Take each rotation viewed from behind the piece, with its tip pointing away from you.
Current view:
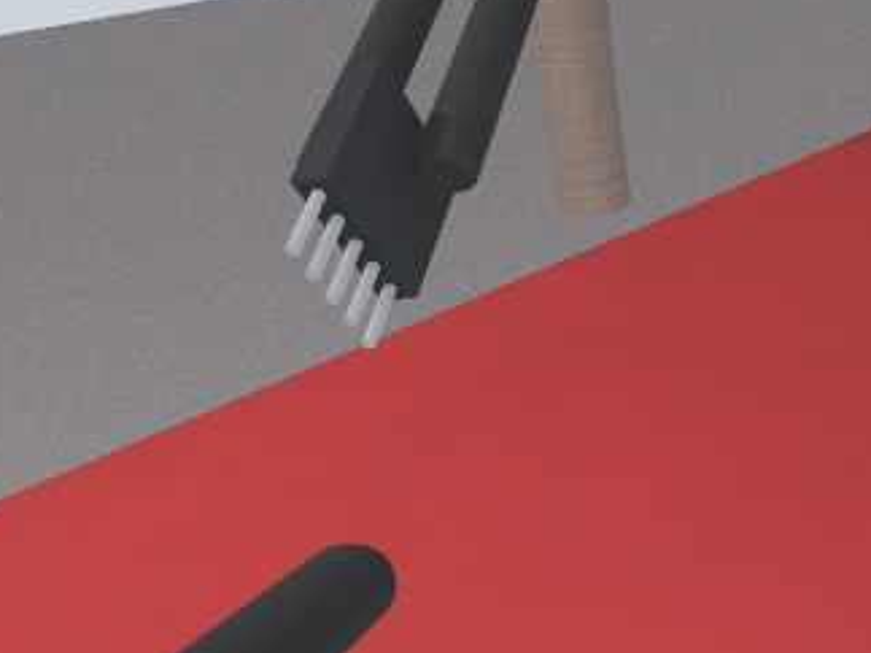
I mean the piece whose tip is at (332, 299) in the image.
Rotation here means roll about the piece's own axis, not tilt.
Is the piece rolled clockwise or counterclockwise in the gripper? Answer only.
clockwise
